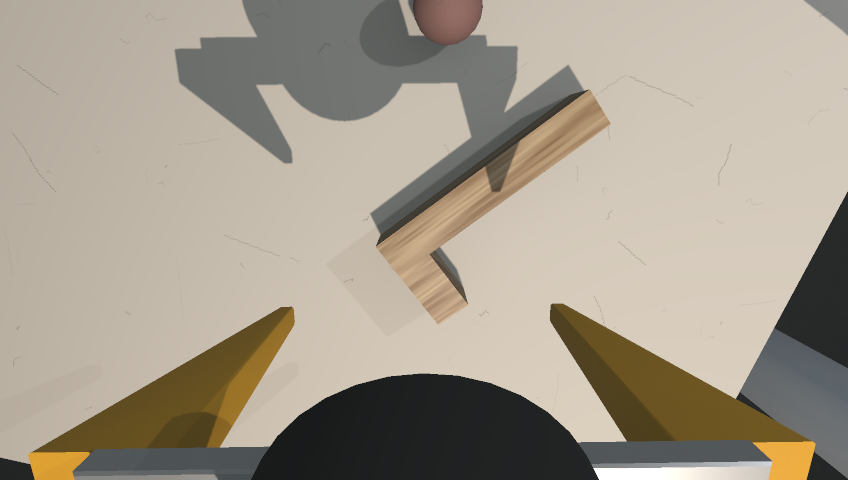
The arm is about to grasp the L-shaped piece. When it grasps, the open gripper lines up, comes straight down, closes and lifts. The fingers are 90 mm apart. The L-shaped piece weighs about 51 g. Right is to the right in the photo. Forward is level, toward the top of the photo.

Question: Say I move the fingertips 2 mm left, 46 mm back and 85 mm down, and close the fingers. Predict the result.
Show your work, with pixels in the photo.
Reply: Open fingertips: (340, 327) and (496, 325)
Their height above the table: 13 mm
Way in: clear.
Between the pads: nothing. They close 4 mm to the side of it.
Answer: The fingers miss it, and close on air.

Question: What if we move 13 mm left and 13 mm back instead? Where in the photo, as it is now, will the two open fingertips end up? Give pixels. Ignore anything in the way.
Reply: (261, 348) and (511, 345)

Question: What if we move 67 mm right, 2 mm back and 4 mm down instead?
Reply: (483, 314) and (731, 311)
